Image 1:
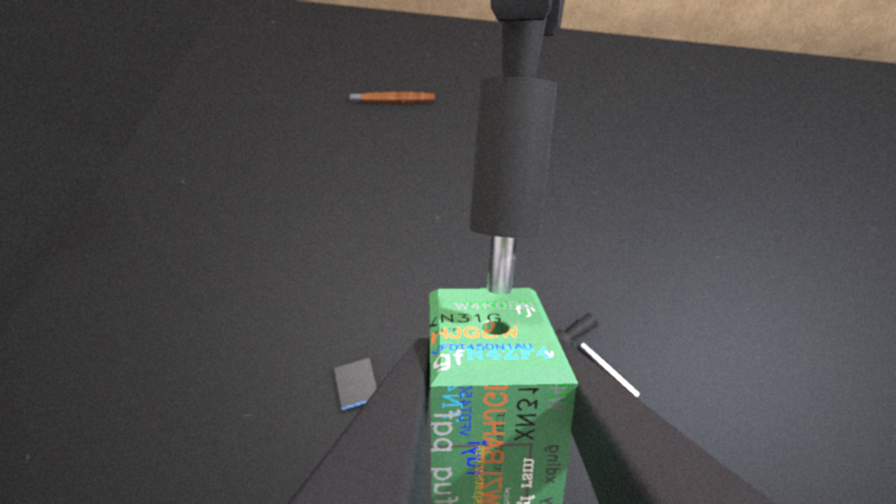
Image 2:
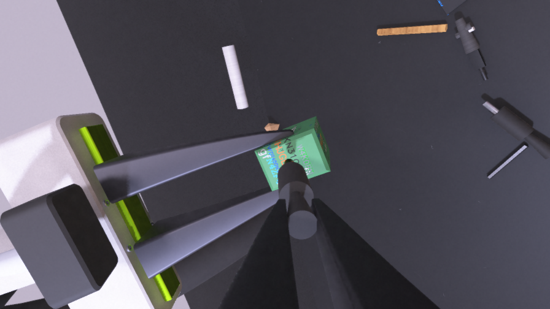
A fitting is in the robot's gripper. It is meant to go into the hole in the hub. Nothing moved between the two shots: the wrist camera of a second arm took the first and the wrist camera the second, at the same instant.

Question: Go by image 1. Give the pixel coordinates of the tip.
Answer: (499, 291)
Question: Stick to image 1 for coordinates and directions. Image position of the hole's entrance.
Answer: (495, 327)
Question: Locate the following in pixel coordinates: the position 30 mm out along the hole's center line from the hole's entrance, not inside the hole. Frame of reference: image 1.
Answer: (501, 204)
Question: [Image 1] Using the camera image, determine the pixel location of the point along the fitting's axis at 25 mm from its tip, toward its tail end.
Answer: (508, 182)
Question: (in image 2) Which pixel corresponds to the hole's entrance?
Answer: (289, 163)
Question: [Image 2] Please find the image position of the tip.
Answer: (290, 167)
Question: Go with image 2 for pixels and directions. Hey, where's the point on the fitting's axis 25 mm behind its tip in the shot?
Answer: (293, 182)
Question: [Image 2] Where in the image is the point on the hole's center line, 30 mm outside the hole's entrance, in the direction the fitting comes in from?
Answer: (283, 179)
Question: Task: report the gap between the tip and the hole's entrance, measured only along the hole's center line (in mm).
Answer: 8.7
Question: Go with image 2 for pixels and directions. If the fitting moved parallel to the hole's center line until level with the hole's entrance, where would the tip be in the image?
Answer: (291, 163)
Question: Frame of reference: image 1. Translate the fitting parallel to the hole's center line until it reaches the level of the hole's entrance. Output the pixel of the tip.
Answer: (497, 323)
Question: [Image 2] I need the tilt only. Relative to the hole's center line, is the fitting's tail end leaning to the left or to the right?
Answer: right
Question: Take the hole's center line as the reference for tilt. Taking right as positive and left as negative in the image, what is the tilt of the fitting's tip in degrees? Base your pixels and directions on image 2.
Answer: -9°
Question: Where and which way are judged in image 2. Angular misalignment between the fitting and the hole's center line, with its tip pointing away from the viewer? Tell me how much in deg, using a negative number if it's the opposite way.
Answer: 3
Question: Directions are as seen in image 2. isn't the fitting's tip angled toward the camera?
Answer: no
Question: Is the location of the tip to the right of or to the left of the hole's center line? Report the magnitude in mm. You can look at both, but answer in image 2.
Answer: 1.5 mm right
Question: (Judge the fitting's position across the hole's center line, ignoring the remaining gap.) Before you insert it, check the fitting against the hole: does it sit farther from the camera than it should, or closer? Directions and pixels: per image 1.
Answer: Farther
